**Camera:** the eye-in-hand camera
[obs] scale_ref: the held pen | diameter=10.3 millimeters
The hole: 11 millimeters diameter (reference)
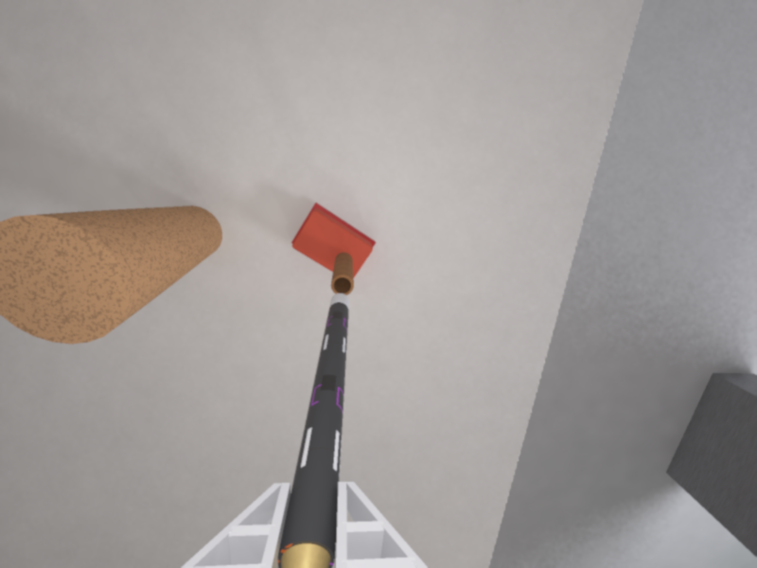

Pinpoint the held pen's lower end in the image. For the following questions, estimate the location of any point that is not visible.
(340, 301)
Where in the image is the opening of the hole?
(342, 285)
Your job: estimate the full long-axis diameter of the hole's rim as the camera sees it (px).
18 px
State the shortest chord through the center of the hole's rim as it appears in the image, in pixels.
16 px
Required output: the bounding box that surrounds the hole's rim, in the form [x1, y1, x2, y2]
[333, 277, 351, 293]
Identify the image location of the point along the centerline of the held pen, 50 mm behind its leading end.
(334, 346)
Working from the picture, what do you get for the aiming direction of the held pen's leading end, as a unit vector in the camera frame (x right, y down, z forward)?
[-0.07, -0.32, 0.95]
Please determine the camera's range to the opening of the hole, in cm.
20.0 cm
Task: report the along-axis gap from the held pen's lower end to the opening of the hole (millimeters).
23.2 mm
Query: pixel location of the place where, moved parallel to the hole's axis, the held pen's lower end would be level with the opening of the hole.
(341, 287)
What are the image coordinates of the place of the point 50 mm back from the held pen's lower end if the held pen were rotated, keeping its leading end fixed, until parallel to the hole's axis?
(337, 346)
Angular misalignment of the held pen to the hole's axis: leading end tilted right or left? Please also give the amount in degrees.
right, 1.3°
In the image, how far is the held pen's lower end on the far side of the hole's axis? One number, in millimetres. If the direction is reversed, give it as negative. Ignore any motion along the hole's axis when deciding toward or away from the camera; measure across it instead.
1.3
